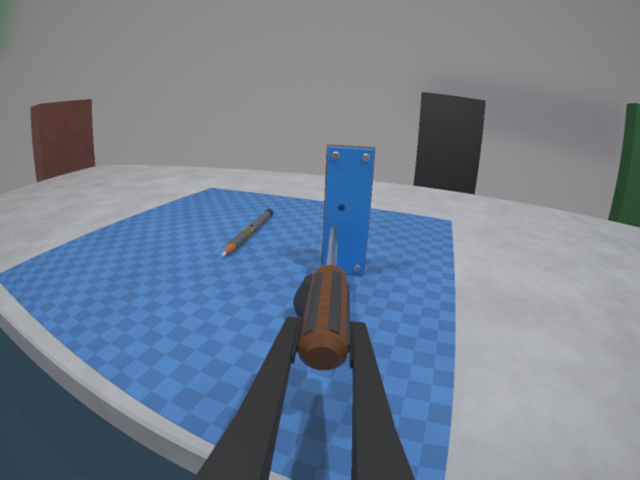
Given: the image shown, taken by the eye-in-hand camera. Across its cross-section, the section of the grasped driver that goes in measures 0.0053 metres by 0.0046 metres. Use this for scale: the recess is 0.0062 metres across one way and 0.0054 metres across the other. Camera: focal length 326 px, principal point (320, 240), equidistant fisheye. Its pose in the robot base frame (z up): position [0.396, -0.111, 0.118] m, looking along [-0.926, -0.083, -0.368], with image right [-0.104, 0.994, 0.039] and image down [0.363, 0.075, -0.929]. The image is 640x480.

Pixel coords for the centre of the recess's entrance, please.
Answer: (341, 207)
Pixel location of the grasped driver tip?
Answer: (334, 225)
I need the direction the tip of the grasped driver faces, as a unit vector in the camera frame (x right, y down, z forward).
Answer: [0.07, -0.37, 0.93]
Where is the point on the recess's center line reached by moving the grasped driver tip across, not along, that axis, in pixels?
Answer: (341, 210)
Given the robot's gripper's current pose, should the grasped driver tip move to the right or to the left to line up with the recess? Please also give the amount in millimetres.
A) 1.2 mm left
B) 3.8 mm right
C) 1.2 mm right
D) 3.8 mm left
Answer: B
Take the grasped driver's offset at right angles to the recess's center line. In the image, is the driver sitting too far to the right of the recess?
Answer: No
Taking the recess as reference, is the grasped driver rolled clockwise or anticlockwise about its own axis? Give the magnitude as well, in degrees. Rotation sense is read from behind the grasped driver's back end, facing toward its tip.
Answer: Can't tell exactly from this view: probably between 15 deg clockwise and 18 deg anticlockwise. I'd look again from closer, or from another side.
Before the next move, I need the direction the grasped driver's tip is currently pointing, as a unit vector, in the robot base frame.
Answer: [-1.00, -0.03, 0.00]
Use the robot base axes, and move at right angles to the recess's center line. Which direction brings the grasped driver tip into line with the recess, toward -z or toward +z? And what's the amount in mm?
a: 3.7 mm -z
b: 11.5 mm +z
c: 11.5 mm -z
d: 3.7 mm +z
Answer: b
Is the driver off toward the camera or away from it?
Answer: away
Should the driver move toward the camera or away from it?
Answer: toward
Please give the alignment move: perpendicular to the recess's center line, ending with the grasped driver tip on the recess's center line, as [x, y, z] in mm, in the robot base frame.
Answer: [-0.1, 3.8, 11.5]
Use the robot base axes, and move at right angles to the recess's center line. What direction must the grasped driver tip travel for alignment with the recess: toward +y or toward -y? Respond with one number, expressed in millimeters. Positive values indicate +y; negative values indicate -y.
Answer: 3.8
